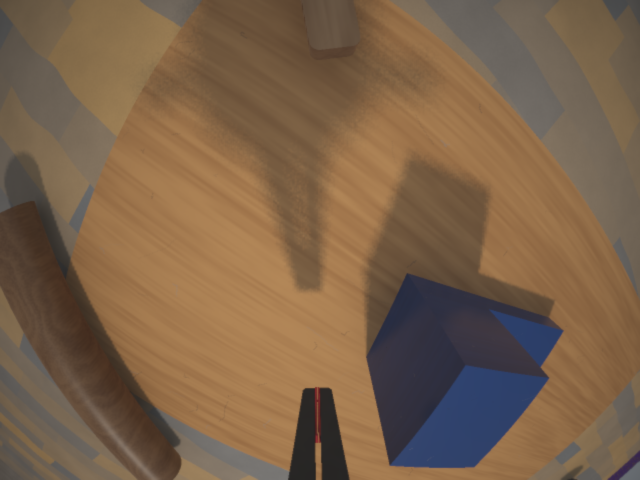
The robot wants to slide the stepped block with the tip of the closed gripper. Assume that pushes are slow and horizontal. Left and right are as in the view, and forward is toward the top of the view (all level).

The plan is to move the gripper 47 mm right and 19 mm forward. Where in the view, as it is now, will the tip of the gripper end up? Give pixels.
[428, 352]

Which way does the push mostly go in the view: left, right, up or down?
right

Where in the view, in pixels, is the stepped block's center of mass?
[461, 363]

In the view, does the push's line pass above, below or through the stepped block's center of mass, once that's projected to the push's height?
Above it

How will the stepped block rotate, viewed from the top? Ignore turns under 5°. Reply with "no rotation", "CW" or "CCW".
CW
